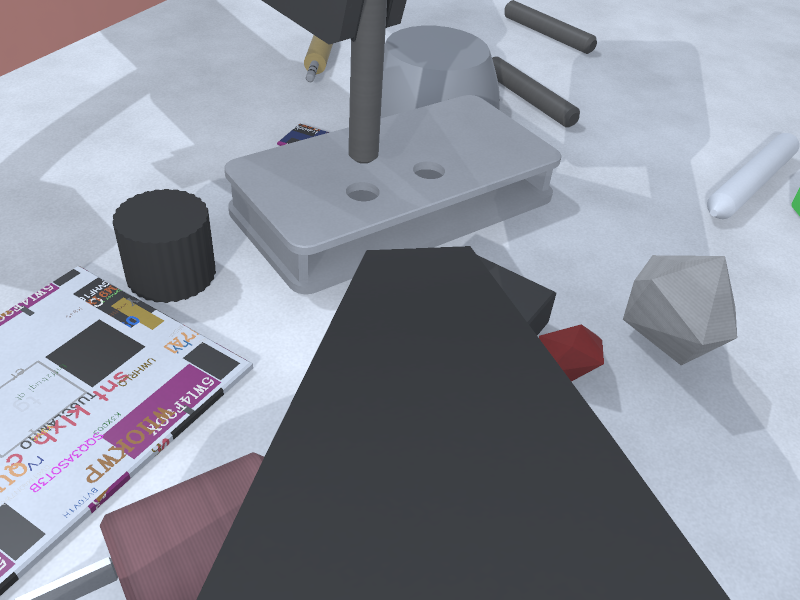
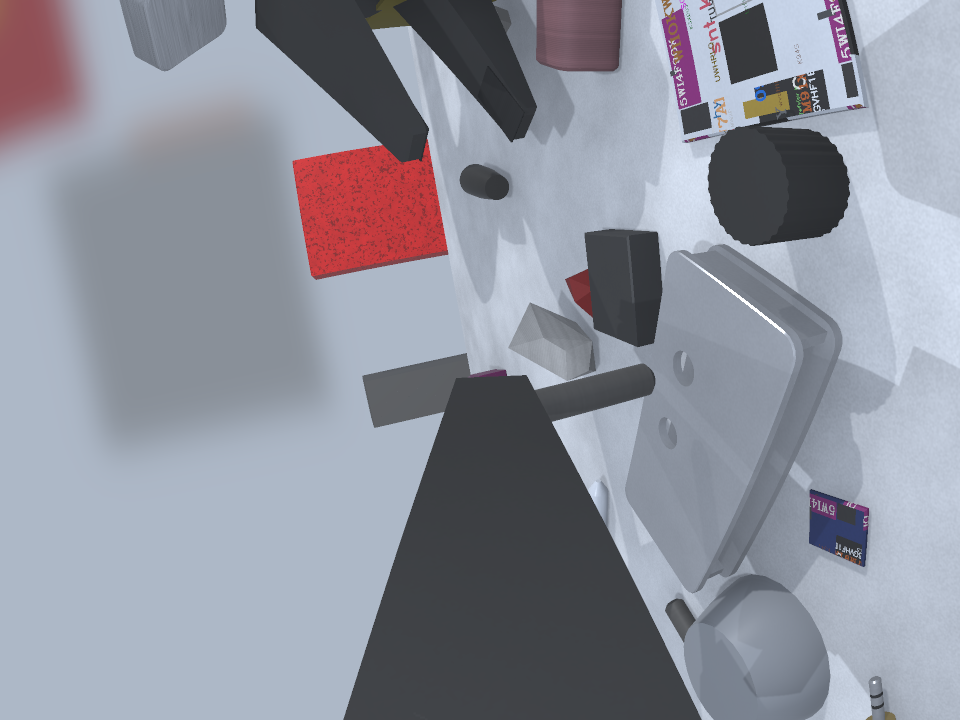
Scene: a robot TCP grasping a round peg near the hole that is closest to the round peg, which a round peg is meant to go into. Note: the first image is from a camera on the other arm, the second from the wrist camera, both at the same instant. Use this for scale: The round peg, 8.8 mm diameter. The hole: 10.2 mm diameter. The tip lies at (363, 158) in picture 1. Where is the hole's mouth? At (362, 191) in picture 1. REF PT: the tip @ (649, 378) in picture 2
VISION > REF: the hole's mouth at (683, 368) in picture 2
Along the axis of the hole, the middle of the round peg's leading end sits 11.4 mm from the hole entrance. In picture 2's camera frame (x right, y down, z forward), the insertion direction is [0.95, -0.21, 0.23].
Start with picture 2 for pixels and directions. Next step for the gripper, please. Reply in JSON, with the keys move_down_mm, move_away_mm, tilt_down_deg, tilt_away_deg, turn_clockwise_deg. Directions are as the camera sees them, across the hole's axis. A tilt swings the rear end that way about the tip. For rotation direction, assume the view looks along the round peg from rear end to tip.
{"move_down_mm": -0.1, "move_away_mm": 0.2, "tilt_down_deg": 0, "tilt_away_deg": 0, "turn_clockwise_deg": 0}
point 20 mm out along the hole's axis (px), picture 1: (365, 132)
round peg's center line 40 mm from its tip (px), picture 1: (368, 23)
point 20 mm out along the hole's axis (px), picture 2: (622, 385)
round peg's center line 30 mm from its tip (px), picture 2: (548, 404)
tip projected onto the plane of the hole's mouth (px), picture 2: (683, 368)
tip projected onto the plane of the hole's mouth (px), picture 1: (362, 191)
